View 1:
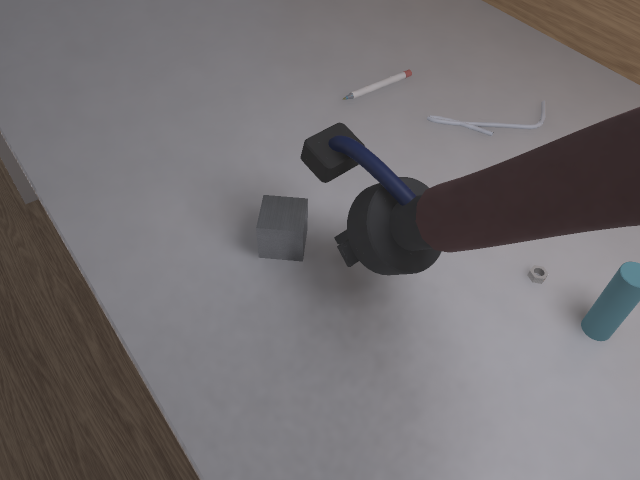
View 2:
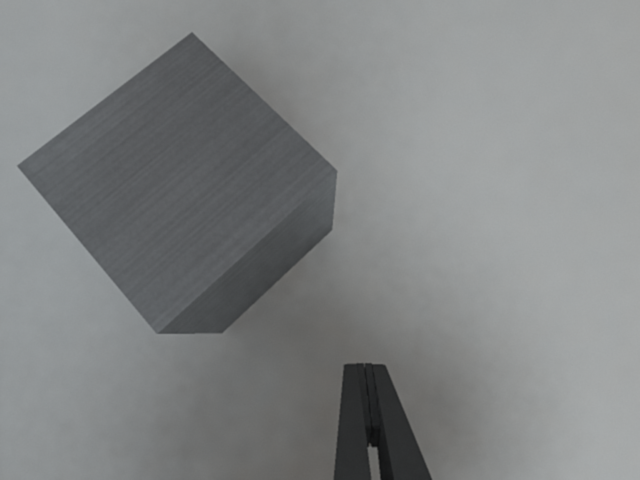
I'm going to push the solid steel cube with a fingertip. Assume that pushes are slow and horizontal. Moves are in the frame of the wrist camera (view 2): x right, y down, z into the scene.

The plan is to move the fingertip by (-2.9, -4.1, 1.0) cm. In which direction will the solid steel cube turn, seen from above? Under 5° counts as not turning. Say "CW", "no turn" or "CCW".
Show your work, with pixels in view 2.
The push goes from (363, 371) to (254, 209).
In view 2, it goes mostly up.
The center of mass is at (209, 204). Projected to the push's height, it's at (217, 214).
The push's line passes right of the center of mass.
Pushing up, right of the center of mass, turns it counterclockwise.
Answer: CCW
